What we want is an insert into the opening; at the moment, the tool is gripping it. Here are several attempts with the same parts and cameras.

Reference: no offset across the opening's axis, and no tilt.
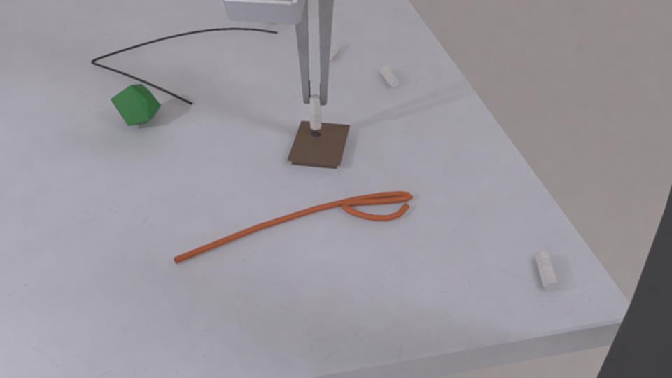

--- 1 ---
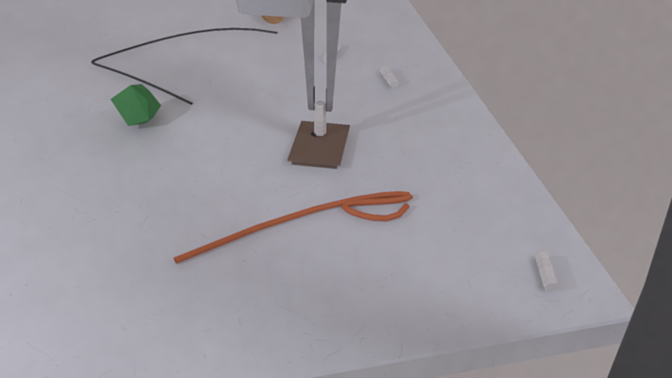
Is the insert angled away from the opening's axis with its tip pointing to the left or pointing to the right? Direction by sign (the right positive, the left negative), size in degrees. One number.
-1
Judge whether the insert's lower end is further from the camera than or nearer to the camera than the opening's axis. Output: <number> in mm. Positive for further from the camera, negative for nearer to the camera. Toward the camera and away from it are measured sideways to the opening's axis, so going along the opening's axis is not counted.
-0.6
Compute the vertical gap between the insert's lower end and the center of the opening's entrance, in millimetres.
1.1 mm

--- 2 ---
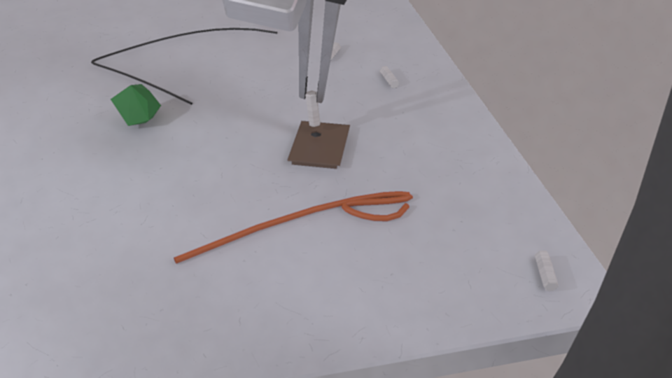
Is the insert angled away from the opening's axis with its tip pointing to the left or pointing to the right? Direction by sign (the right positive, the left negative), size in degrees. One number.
5
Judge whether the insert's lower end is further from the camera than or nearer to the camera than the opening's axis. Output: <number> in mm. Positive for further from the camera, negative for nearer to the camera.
3.7
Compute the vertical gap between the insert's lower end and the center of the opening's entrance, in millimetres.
8.8 mm

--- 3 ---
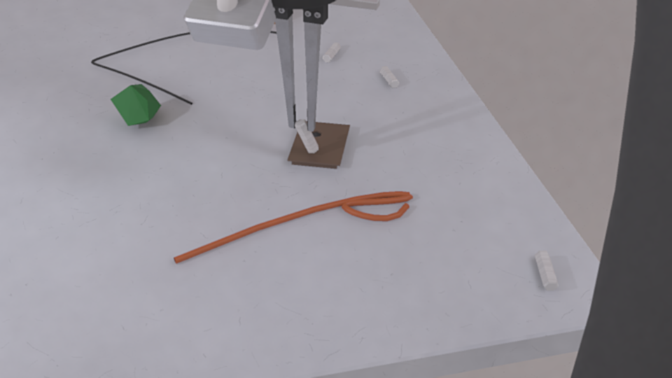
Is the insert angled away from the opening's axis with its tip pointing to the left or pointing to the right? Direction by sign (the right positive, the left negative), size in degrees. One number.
20
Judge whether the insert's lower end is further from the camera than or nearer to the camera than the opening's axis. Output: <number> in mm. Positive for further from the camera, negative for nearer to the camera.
-33.1
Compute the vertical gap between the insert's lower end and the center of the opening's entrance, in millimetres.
4.5 mm

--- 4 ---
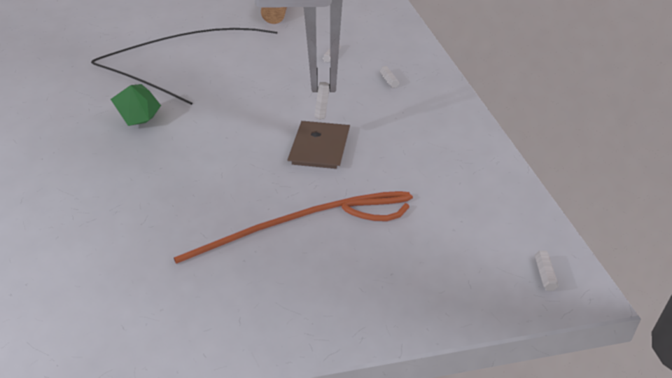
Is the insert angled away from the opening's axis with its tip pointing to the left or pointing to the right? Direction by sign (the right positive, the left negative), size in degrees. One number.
-8
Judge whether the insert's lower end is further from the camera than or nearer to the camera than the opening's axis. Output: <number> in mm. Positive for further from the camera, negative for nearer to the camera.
-5.2
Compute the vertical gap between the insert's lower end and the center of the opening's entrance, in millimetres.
22.9 mm
